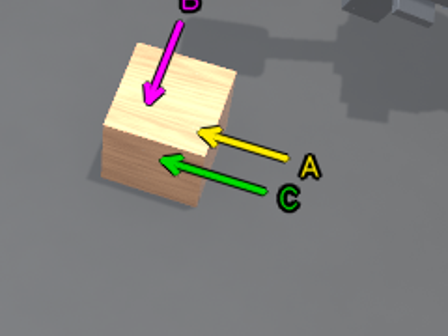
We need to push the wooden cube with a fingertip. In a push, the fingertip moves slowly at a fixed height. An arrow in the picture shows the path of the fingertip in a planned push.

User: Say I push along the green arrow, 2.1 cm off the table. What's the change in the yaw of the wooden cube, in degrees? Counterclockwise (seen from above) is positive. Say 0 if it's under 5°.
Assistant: -31
